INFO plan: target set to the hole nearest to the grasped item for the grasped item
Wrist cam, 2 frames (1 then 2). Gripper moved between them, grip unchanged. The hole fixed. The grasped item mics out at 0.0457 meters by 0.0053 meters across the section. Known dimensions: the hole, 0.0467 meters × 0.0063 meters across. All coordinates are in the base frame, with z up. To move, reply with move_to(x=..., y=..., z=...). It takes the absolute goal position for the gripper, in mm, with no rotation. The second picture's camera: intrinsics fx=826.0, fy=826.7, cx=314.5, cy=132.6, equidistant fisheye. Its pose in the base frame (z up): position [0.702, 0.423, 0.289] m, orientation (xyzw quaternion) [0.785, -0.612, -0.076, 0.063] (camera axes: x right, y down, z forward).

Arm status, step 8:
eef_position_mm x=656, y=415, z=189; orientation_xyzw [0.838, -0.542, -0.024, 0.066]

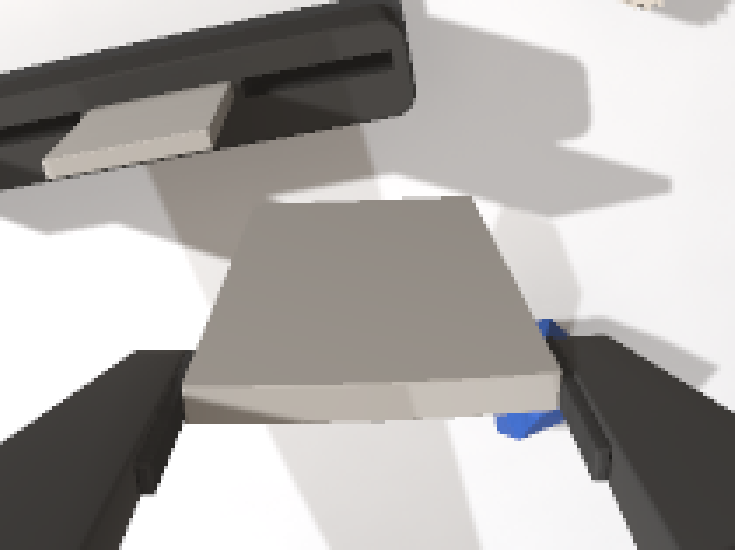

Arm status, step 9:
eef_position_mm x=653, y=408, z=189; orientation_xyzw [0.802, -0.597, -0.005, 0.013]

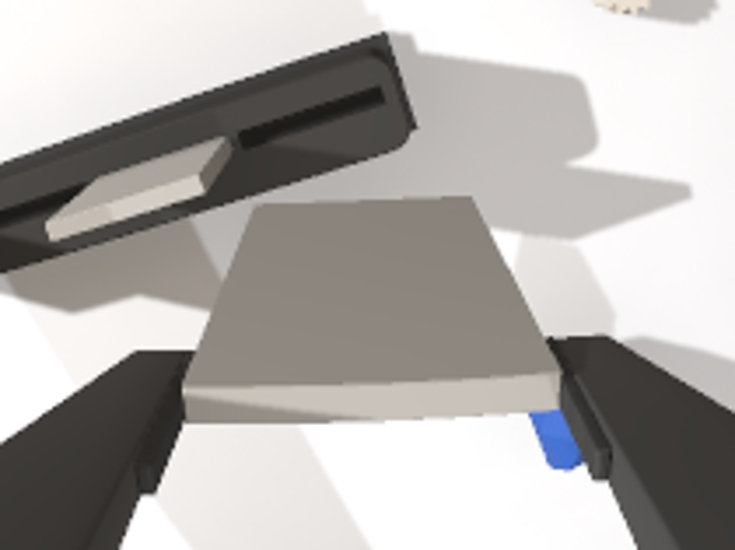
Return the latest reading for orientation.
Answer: [0.802, -0.597, -0.005, 0.013]

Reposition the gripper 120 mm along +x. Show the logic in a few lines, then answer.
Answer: Now at x=653, y=408, z=189
Move by x=120, y=0, z=0
x: 653 + 120 = 773
y: 408 + 0 = 408
z: 189 + 0 = 189
Answer: move_to(x=773, y=408, z=189)
